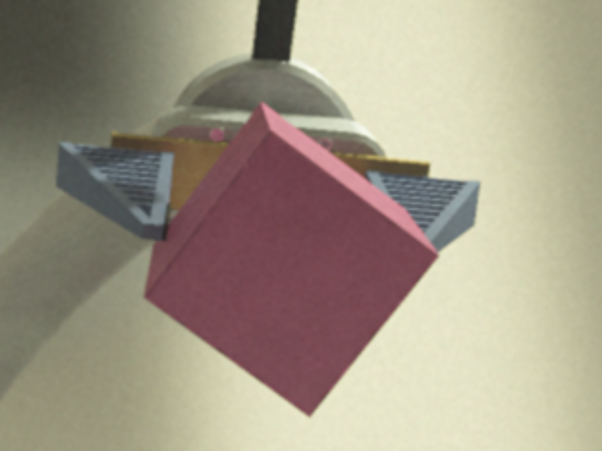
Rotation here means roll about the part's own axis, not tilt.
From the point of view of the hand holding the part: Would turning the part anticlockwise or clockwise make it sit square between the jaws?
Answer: clockwise
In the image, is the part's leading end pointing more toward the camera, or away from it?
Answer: toward
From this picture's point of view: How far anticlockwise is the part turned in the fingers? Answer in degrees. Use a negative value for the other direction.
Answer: -31
